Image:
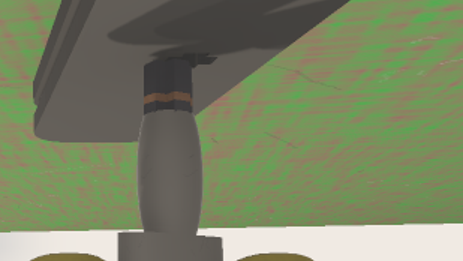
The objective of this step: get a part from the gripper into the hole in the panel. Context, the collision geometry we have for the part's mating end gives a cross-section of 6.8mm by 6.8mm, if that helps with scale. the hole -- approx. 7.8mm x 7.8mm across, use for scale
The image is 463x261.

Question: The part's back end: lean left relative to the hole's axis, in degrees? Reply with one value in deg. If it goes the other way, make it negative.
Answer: 2

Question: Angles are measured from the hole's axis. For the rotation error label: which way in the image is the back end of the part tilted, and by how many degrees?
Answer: Left, 2°

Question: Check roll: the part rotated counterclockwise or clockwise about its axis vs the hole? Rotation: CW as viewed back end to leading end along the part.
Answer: Clockwise

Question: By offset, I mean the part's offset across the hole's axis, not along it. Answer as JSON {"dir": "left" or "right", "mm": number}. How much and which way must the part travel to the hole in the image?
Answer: {"dir": "right", "mm": 3}

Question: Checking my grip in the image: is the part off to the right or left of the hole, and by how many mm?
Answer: Left, 3 mm

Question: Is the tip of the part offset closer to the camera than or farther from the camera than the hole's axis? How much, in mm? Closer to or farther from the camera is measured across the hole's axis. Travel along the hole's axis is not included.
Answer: 3 mm closer
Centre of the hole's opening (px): (189, 60)
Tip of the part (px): (167, 65)
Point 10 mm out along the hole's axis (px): (193, 122)
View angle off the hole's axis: 74°
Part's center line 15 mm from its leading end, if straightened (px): (172, 160)
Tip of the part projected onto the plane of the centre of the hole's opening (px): (167, 56)
